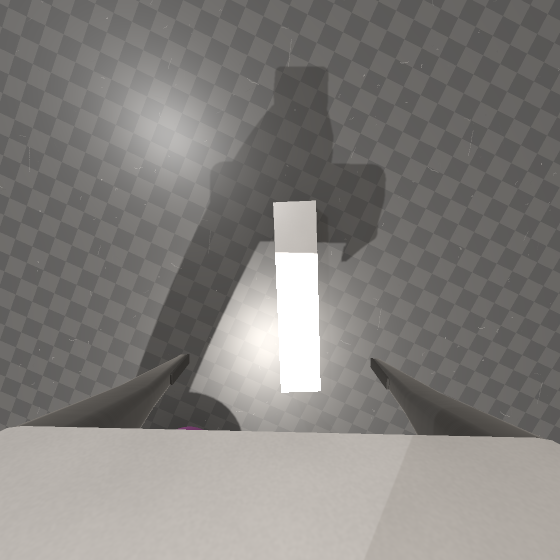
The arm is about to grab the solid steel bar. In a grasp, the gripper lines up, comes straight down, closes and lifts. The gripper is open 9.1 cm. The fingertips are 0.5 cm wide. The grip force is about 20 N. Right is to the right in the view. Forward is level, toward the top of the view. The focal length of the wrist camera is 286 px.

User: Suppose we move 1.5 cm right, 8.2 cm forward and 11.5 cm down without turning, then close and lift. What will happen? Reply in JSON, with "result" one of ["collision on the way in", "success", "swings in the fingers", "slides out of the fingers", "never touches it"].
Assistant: {"result": "swings in the fingers"}
